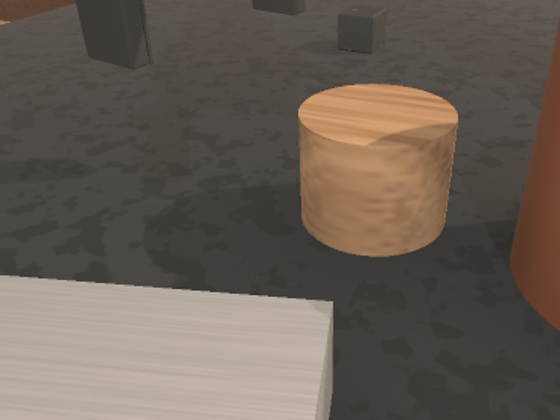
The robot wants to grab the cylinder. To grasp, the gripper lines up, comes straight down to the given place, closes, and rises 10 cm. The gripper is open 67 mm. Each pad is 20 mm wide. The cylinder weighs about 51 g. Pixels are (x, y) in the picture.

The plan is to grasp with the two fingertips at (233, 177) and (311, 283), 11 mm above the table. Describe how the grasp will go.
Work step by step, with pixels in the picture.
Way in: clear.
Between the pads: nothing. They close 6 mm to the side of it.
Answer: The fingers miss it, and close on air.
